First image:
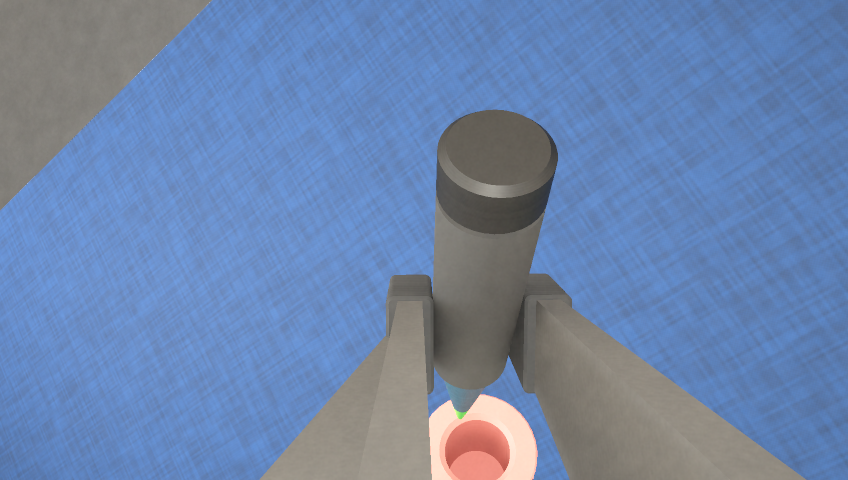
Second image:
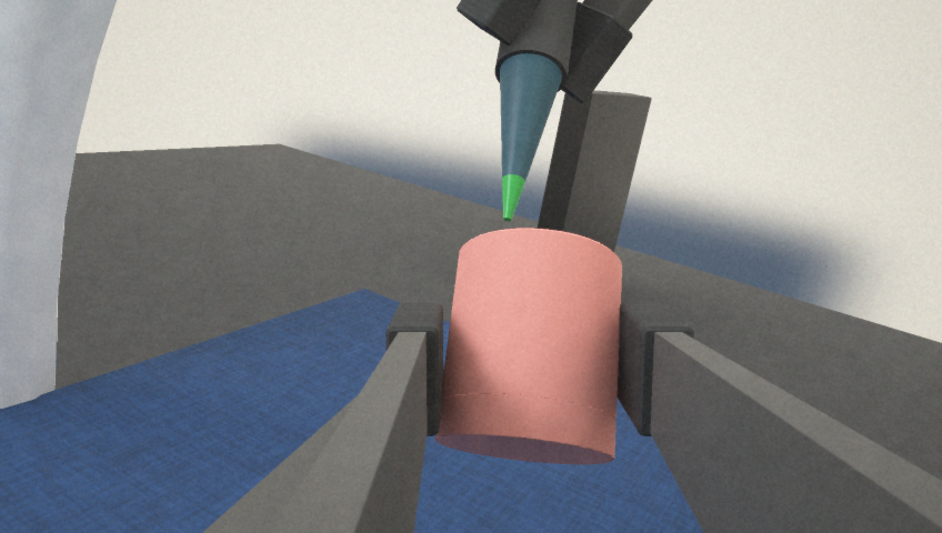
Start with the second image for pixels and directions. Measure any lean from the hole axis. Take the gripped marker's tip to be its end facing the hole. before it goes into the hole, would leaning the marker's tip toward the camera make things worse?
yes
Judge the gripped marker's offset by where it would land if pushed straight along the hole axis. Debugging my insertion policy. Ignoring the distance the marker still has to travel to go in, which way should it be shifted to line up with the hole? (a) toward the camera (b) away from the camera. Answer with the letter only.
a
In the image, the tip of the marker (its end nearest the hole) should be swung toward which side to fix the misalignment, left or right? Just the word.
right
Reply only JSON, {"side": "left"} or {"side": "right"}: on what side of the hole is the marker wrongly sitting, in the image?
{"side": "left"}
